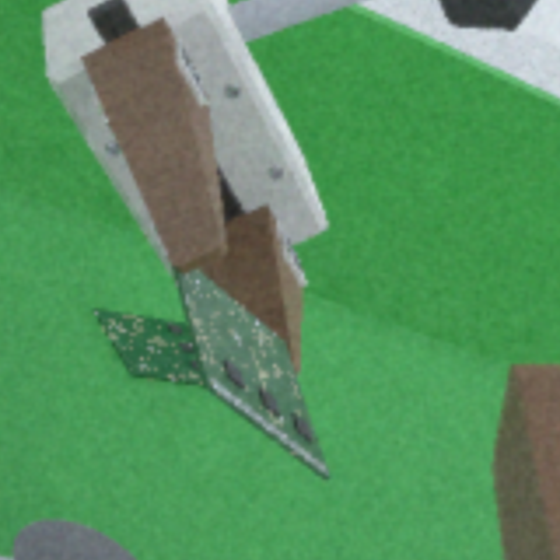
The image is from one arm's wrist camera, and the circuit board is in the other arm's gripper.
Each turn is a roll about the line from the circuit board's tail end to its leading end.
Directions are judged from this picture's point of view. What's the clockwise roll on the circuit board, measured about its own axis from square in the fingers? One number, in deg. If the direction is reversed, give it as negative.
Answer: -16.2
